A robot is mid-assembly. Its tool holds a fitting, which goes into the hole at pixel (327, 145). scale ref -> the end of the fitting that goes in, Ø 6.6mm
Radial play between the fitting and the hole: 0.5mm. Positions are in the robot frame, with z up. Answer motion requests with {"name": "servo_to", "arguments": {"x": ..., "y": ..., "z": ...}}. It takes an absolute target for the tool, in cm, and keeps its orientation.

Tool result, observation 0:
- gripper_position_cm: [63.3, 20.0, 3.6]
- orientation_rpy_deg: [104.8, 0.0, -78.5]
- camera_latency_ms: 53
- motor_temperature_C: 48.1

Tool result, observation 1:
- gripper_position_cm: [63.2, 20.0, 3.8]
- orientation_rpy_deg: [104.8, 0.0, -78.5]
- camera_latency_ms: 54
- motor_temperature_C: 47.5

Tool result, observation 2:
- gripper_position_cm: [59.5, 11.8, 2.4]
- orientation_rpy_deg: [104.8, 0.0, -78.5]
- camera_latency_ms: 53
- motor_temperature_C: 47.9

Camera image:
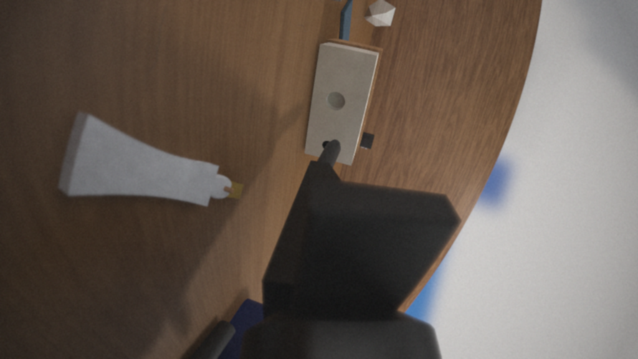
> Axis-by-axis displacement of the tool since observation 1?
[-3.7, -8.2, -1.4]
